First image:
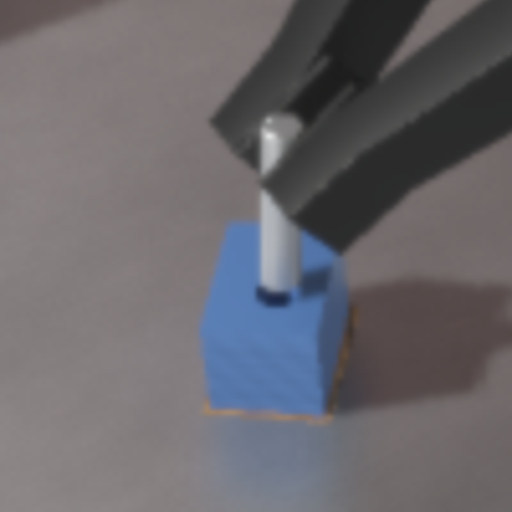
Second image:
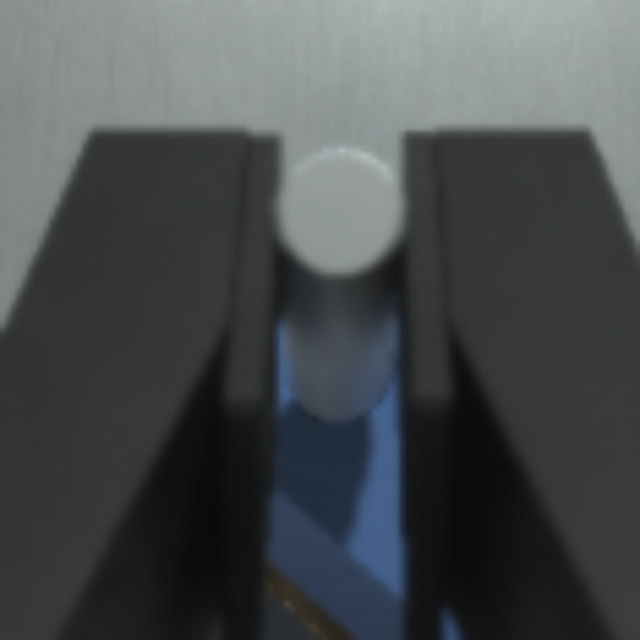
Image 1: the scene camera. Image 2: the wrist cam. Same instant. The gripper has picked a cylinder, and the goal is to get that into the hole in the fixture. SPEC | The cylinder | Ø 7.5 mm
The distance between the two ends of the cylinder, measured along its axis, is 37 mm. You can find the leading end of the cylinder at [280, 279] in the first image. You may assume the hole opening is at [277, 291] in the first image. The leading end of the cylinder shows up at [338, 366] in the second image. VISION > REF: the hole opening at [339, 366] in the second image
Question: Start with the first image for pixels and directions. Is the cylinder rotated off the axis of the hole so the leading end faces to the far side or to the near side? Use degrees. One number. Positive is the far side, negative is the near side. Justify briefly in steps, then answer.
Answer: If it were straight, the cylinder would be seen about 46° from end-on
It's seen about 49° from end-on
Its tail end leans 49 - 46 = 3° to the far side, so its leading end points to the near side
Final answer: -3
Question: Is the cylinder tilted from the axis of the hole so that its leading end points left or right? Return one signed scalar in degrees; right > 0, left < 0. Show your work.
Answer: Leading end at [280, 279]
30 mm back along its center line: [282, 155]
If it were straight, that would be at [267, 161]
The difference has a component of 15.8 px right
At about 5.48 px/mm, that's 15.8 / 5.48 = 2.9 mm
Its tail end leans asin(2.9 / 30) = 6° that way, so its leading end points left
Final answer: -6
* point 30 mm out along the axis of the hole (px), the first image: [264, 174]
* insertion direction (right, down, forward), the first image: [0.07, 0.79, 0.60]
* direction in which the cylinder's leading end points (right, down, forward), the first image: [-0.02, 0.82, 0.57]
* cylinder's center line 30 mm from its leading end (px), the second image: [340, 247]
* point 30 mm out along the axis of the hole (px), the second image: [342, 199]
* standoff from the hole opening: 2.7 mm
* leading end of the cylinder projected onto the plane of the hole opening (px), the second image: [338, 379]
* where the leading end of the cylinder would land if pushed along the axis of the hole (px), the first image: [281, 290]
